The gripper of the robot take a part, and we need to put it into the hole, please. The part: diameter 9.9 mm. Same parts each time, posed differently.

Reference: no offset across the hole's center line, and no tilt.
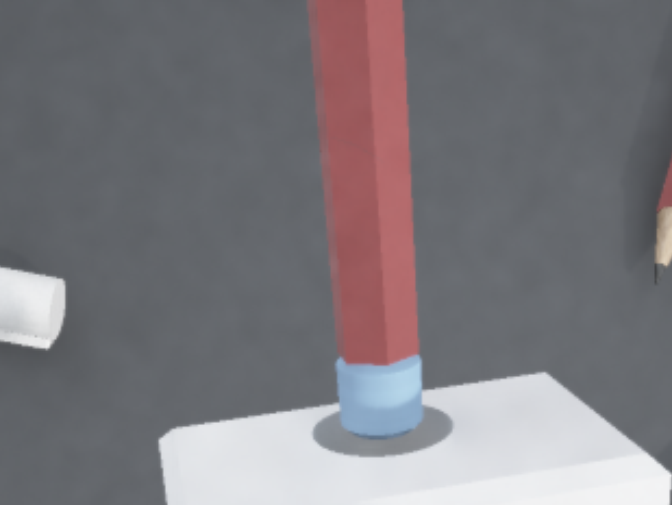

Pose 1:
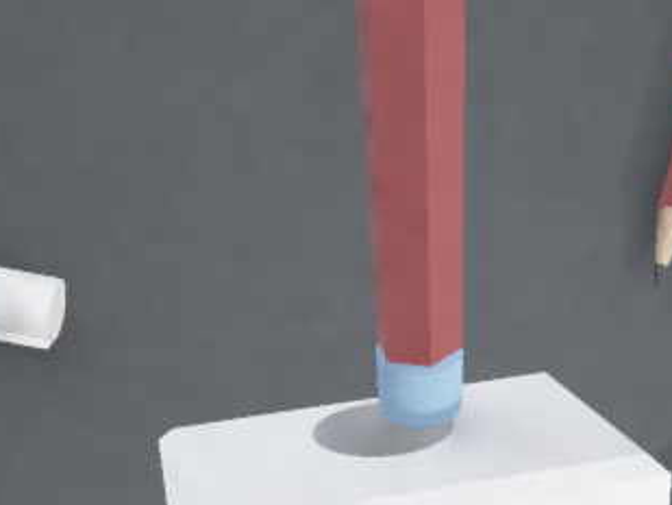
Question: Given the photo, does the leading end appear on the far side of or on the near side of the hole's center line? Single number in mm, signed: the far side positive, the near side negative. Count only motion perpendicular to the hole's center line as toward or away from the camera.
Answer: 0.0

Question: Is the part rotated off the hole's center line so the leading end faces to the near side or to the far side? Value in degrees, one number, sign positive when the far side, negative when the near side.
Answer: 17
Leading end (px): [420, 408]
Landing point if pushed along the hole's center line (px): [421, 425]

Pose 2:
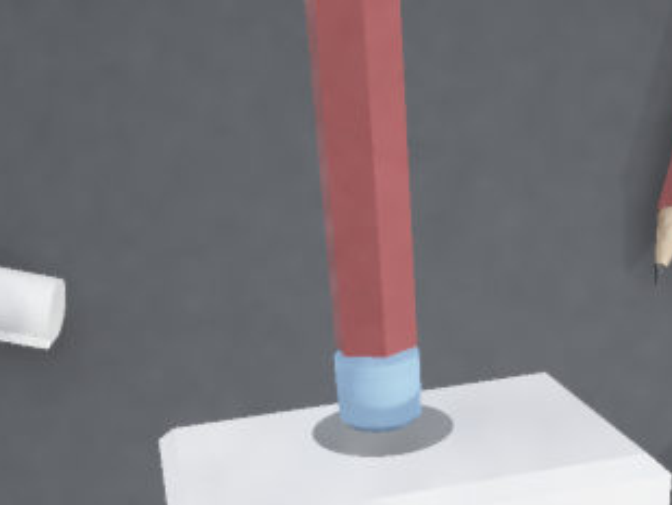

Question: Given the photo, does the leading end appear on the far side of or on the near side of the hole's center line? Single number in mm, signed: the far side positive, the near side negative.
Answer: -0.1

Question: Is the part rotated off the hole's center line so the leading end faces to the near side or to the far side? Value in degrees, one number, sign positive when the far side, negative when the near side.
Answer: 0
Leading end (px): [381, 420]
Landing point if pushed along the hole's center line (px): [381, 428]

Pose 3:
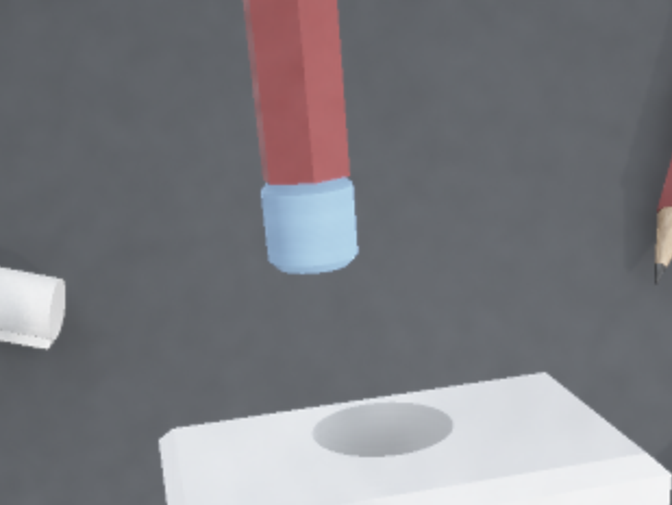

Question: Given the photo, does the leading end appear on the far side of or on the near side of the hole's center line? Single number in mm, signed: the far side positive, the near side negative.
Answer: -0.5

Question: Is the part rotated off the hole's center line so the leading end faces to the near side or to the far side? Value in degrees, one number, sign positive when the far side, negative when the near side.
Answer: 0
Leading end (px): [313, 264]
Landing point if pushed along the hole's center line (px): [329, 433]

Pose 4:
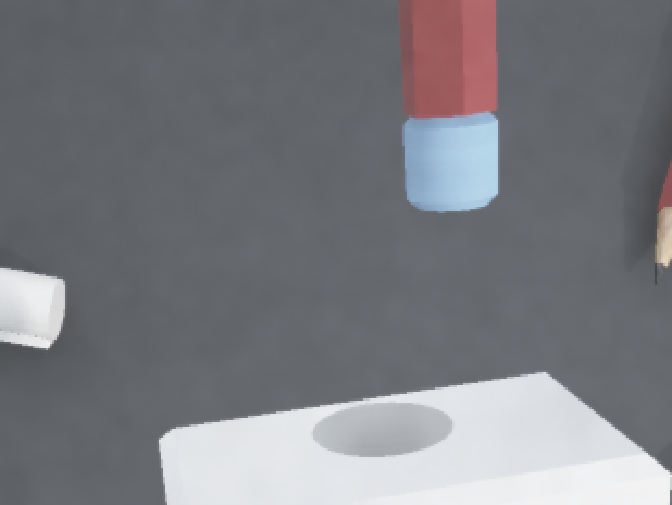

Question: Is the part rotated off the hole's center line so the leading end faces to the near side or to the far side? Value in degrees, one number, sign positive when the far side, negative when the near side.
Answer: 0
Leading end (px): [452, 204]
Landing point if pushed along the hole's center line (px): [458, 422]

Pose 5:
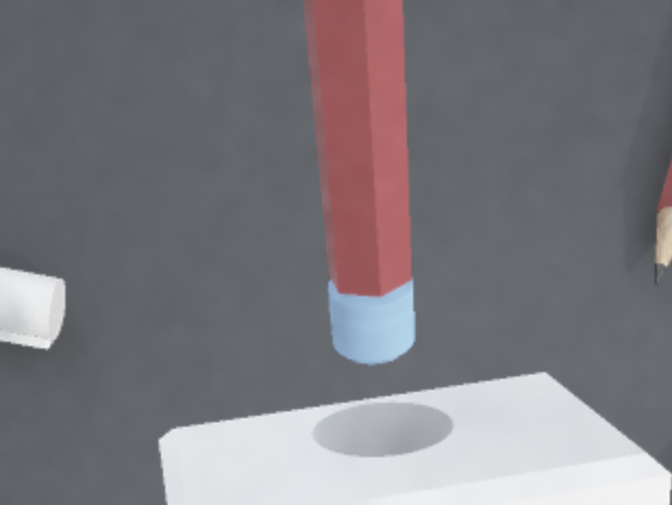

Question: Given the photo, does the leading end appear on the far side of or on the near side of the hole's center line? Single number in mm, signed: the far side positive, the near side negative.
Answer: 5.2

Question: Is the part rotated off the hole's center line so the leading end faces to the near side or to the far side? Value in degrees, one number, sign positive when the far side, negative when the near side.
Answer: 15
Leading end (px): [374, 346]
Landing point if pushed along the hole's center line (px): [378, 412]

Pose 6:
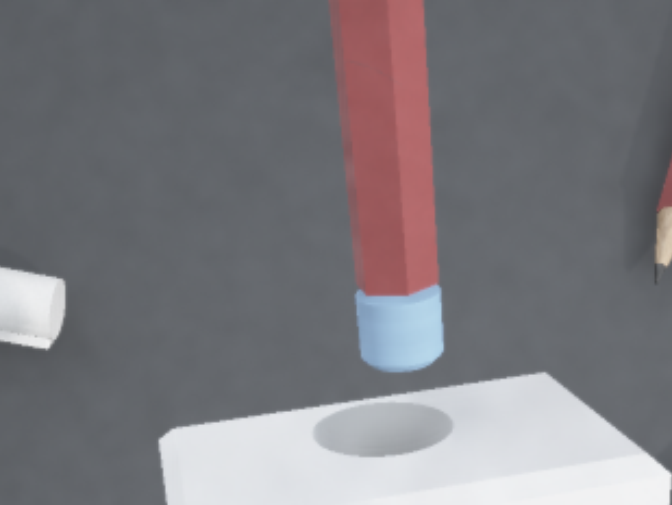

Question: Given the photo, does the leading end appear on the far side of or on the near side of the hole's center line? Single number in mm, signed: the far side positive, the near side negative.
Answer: 3.4

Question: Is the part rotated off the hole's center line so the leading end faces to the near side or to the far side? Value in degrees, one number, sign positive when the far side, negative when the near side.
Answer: 3
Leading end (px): [402, 359]
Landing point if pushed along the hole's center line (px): [405, 415]
